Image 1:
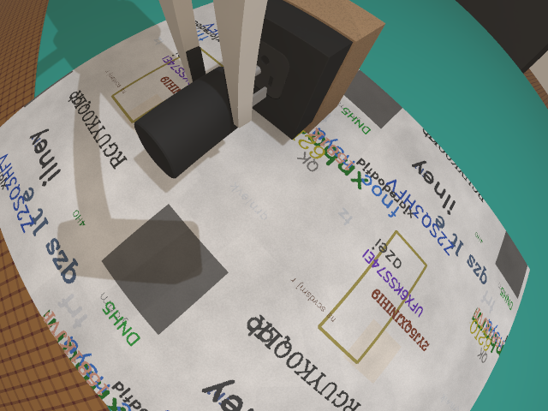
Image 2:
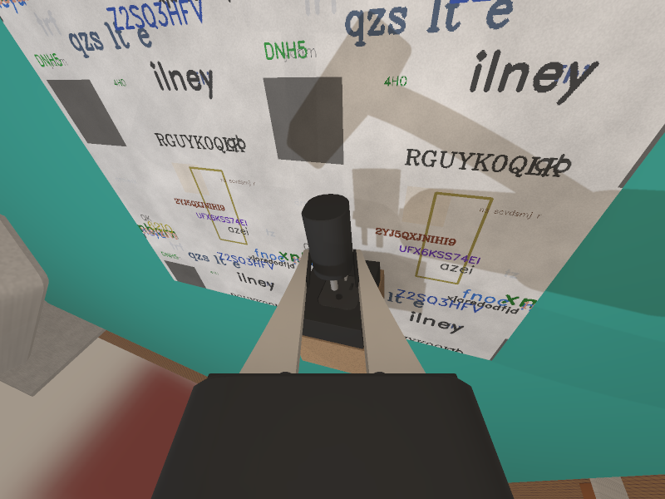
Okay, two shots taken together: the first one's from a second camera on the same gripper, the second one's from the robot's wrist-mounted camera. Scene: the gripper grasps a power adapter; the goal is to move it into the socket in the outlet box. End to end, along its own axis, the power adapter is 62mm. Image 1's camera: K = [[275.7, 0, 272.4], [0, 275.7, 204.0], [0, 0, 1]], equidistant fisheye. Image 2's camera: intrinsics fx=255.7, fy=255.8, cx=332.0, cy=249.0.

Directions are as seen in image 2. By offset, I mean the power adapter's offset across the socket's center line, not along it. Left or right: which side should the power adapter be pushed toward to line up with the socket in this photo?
right
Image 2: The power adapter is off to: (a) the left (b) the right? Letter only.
a
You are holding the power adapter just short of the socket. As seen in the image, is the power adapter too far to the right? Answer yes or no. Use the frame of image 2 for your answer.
No
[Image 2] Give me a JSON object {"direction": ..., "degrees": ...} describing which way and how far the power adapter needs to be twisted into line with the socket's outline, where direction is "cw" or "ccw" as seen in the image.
{"direction": "cw", "degrees": 6}
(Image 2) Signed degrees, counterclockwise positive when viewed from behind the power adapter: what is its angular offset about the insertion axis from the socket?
+6
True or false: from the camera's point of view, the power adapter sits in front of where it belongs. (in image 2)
False
